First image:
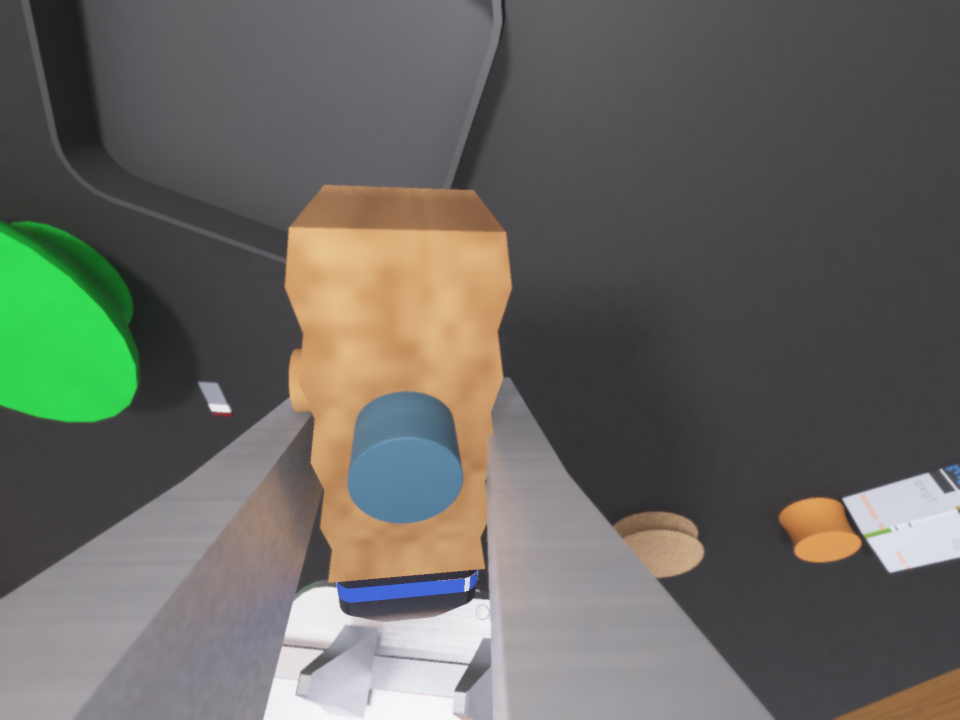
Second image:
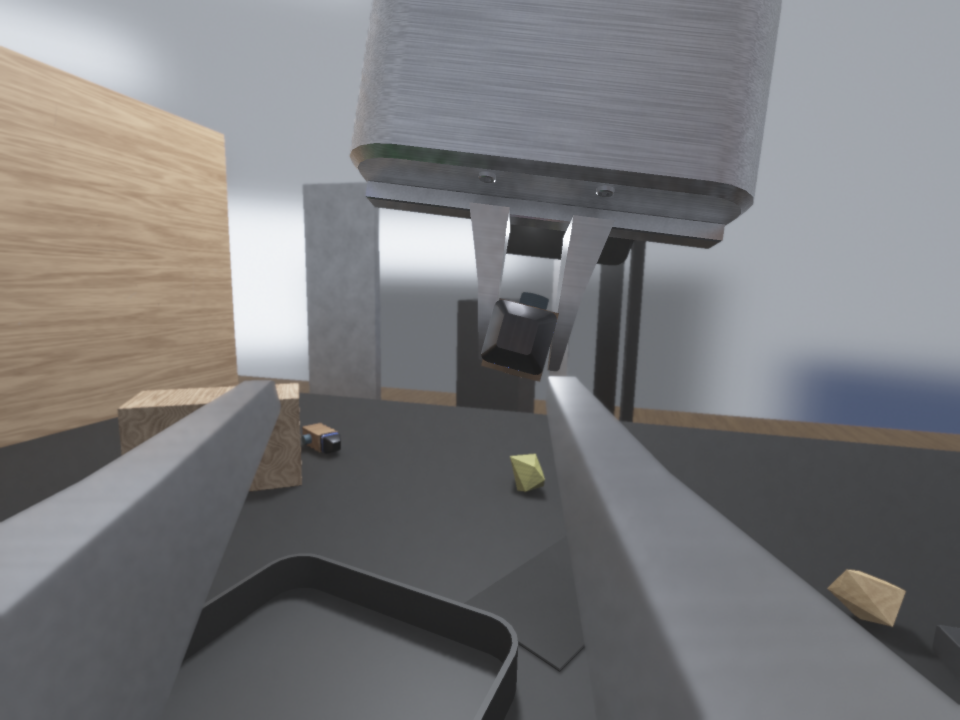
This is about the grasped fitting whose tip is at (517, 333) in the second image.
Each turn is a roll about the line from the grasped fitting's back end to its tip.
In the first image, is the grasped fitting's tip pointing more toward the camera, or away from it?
Away
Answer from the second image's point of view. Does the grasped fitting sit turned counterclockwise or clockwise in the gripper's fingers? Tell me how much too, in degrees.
Clockwise, 7 deg
